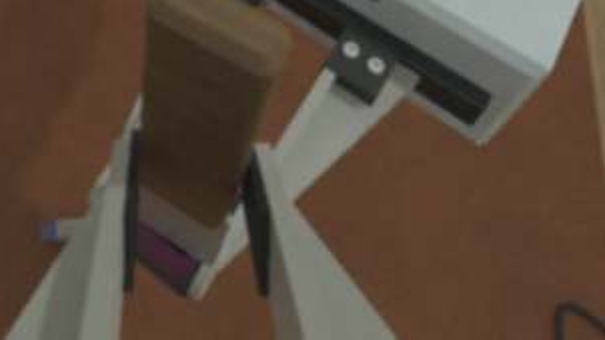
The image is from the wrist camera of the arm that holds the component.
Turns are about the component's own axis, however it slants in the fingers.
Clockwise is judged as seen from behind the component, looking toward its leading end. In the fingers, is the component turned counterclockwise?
no
